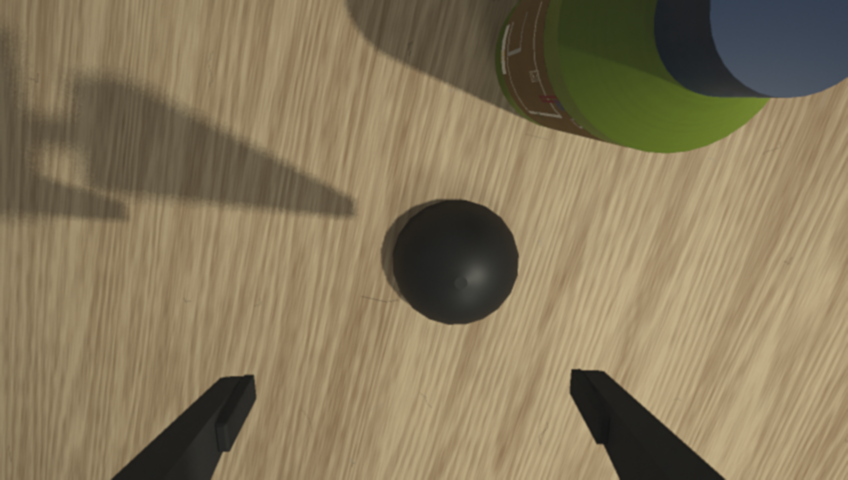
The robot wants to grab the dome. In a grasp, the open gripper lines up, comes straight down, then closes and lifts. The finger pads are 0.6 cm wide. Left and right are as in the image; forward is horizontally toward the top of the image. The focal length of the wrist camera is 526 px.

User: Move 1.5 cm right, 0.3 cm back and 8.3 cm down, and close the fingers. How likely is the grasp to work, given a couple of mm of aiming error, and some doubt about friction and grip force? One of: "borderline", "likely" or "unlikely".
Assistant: borderline

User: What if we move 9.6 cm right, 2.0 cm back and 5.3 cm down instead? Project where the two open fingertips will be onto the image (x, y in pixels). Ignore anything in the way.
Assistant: (594, 351) and (801, 347)

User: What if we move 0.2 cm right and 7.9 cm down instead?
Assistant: (321, 271) and (511, 269)

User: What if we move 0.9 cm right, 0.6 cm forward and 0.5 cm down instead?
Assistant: (299, 349) and (604, 344)
